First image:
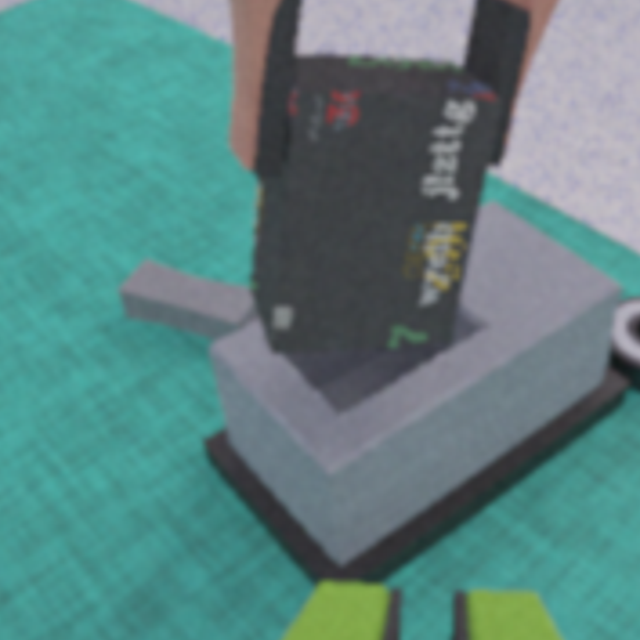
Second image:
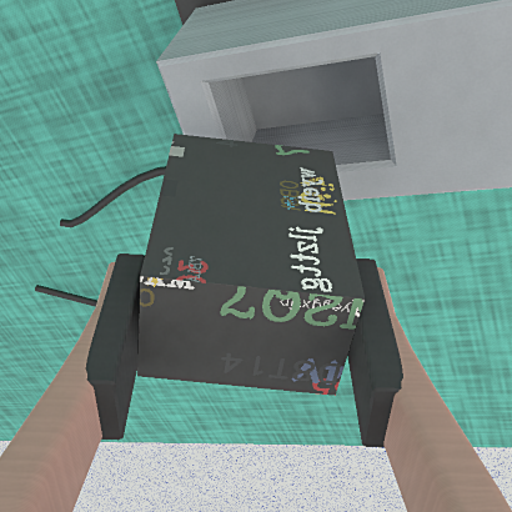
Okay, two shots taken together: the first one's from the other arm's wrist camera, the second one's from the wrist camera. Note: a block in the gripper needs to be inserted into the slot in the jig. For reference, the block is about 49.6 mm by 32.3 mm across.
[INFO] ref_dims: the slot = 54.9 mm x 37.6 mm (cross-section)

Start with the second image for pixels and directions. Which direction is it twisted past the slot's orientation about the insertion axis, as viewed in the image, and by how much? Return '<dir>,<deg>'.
clockwise,22

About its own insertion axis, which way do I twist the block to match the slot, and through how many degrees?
Counterclockwise, through 22 degrees.

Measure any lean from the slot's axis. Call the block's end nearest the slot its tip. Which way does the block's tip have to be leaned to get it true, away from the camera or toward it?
Toward

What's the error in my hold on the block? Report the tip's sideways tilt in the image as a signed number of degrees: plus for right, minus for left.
-10°

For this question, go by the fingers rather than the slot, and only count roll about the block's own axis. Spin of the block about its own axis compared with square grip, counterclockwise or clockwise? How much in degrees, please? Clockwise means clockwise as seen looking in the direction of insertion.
clockwise, 6°

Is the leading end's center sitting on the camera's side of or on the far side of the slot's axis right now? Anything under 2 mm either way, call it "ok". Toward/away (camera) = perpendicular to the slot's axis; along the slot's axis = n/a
far side

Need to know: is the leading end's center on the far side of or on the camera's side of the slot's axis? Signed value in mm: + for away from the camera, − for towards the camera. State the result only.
15.0
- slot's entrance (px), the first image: (375, 332)
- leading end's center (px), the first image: (347, 315)
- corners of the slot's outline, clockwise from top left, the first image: (267, 339), (405, 266), (482, 325), (340, 410)
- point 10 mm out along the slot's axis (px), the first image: (374, 307)
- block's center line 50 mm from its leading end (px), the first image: (371, 147)
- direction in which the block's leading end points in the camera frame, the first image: [-0.18, 0.83, 0.53]
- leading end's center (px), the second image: (247, 186)
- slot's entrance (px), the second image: (299, 124)
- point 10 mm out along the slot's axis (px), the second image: (294, 140)
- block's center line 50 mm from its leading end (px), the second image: (245, 286)
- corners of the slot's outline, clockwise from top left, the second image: (207, 85), (374, 59), (390, 162), (237, 177)
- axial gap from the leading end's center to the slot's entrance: 21.7 mm
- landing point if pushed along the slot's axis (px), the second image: (261, 150)
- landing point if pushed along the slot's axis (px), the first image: (351, 370)

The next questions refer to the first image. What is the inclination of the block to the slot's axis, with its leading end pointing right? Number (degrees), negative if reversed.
-9

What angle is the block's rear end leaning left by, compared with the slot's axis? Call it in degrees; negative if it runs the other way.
-9
